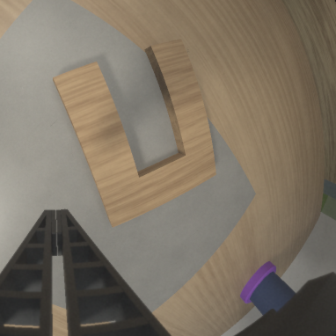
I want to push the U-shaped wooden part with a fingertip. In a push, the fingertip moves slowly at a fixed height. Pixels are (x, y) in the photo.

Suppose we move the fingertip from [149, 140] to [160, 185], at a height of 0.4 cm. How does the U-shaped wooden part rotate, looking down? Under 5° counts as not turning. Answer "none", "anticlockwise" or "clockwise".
none
